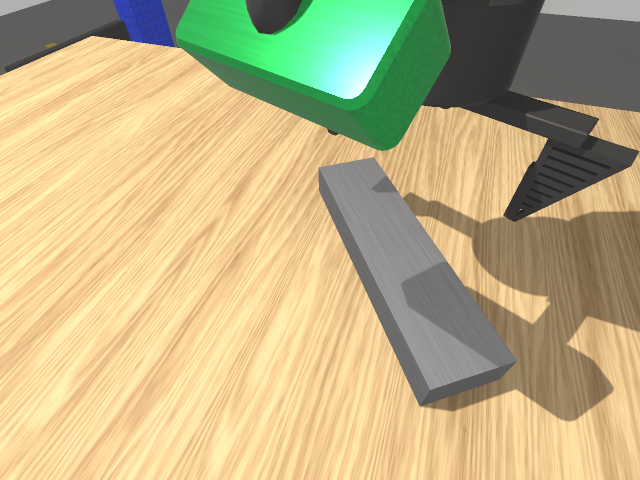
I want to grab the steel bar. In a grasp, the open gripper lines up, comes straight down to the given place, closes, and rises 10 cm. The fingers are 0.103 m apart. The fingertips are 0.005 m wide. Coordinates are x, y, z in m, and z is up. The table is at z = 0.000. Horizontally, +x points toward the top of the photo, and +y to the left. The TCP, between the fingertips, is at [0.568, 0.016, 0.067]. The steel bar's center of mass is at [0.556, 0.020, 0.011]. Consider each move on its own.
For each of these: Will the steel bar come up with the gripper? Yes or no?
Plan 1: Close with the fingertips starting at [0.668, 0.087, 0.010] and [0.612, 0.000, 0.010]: No
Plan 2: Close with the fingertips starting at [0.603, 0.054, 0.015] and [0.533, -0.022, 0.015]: No
